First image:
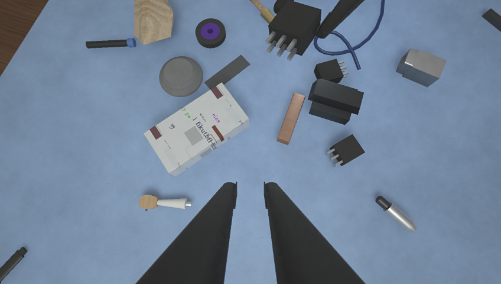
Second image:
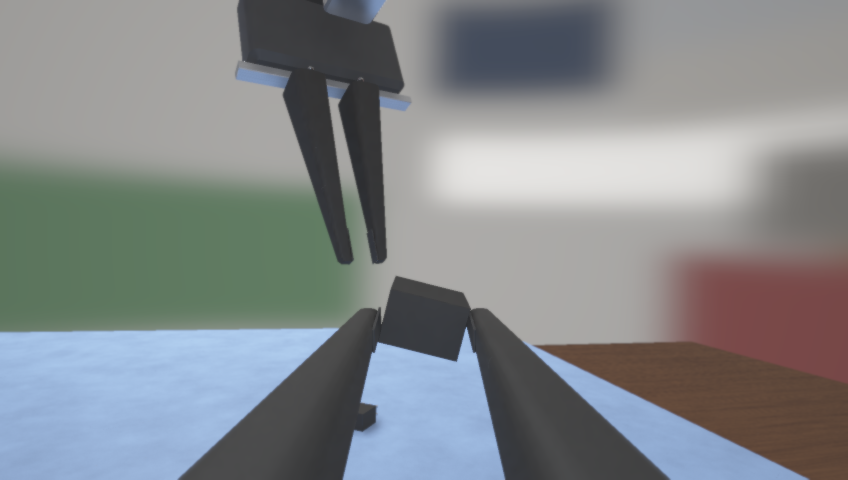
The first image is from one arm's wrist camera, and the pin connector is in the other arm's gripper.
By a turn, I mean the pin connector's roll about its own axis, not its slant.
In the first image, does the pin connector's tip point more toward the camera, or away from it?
Toward
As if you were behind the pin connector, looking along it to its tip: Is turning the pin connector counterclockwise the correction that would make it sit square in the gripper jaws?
Yes
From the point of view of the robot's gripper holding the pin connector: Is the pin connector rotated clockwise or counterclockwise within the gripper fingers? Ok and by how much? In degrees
Clockwise, 14°
